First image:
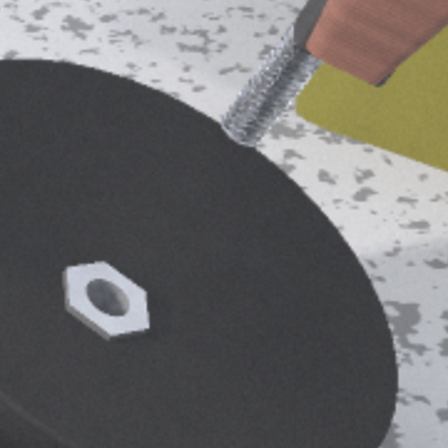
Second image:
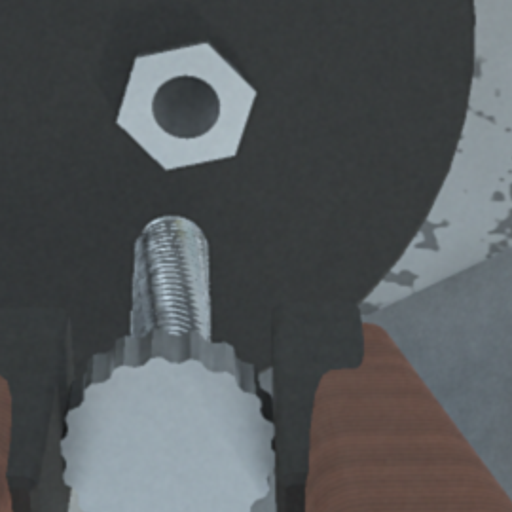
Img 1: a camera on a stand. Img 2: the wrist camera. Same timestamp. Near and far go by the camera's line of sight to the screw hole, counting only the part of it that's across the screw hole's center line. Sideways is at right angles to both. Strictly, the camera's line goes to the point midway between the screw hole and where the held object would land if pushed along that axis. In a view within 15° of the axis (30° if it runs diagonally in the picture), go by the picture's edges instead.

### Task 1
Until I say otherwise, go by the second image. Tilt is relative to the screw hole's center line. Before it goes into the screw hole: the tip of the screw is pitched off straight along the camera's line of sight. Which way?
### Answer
Away from the lens
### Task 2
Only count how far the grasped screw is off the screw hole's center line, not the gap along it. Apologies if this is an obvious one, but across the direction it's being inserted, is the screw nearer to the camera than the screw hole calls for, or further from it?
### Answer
nearer
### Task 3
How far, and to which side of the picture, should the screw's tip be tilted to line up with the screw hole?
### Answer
1.5° to the right
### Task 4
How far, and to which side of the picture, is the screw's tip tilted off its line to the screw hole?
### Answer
1.5° to the left
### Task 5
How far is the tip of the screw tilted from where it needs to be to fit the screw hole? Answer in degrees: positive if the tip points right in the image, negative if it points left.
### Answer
-1.5°
